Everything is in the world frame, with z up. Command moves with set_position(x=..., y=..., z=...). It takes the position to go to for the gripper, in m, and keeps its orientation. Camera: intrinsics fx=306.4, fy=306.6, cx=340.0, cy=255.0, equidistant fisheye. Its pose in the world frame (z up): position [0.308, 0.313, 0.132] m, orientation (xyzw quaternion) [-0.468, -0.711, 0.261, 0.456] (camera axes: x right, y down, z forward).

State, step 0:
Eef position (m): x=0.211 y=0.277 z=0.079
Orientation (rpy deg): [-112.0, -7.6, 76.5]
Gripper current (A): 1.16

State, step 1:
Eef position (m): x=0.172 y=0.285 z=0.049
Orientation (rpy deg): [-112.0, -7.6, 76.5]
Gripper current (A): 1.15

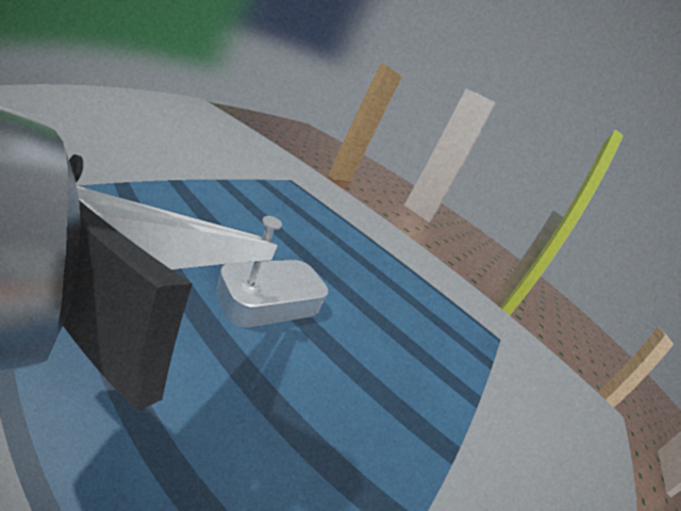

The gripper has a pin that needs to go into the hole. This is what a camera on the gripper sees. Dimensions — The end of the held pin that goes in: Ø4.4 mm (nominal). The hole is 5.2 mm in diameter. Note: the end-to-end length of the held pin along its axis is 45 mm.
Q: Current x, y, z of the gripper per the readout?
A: x=0.172 y=0.285 z=0.049
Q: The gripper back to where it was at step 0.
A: set_position(x=0.211, y=0.277, z=0.079)
